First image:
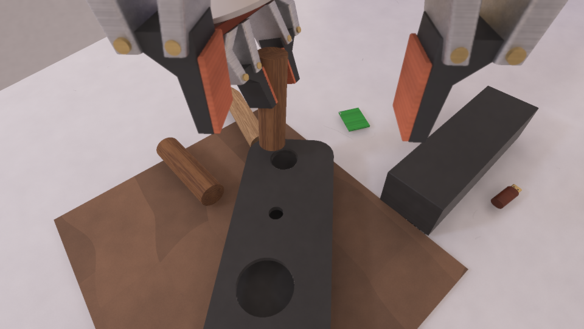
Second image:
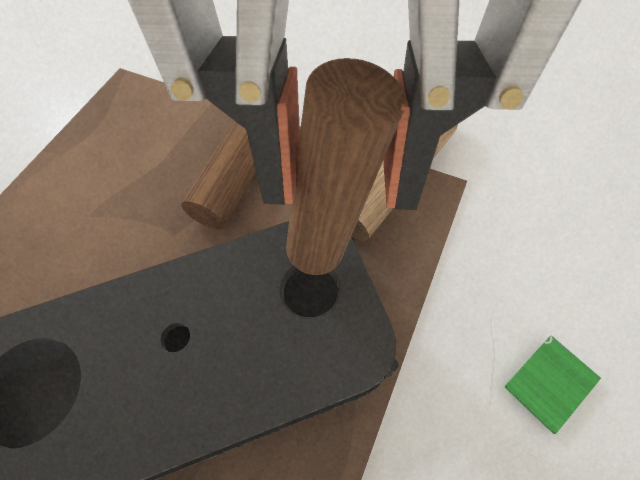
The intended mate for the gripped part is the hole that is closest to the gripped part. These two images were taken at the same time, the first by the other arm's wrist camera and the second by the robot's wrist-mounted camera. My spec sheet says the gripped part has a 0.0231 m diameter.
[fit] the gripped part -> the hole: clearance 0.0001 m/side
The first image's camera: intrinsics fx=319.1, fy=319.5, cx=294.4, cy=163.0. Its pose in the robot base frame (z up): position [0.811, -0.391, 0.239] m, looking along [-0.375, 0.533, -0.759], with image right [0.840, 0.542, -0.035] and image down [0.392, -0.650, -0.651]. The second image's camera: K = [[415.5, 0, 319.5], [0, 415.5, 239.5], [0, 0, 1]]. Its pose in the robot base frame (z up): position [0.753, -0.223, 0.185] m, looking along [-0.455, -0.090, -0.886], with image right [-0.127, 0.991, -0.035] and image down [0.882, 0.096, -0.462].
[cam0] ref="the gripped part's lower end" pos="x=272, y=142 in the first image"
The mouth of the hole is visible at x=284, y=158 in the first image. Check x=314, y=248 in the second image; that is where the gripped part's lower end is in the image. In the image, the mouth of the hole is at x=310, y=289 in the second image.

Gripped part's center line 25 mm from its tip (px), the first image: x=272, y=119
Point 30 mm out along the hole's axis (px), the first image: x=282, y=134
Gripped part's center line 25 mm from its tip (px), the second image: x=323, y=217
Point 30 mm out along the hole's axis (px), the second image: x=305, y=258
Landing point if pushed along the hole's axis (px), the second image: x=316, y=261
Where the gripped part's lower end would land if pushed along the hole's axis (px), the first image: x=273, y=152

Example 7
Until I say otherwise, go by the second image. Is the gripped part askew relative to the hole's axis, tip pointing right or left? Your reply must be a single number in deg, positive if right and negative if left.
-9

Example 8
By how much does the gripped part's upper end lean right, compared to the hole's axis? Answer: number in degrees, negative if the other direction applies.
9

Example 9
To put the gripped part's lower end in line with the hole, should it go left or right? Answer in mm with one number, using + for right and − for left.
-4.0

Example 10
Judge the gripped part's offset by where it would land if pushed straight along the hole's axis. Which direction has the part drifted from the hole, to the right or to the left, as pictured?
It has drifted to the right.

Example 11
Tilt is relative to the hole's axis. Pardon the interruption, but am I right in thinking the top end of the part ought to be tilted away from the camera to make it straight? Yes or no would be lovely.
Yes

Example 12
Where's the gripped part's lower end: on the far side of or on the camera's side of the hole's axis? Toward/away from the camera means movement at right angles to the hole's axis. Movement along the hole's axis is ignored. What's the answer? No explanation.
Far side

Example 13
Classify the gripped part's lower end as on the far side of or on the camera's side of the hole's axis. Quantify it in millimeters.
11.8 mm to the far side
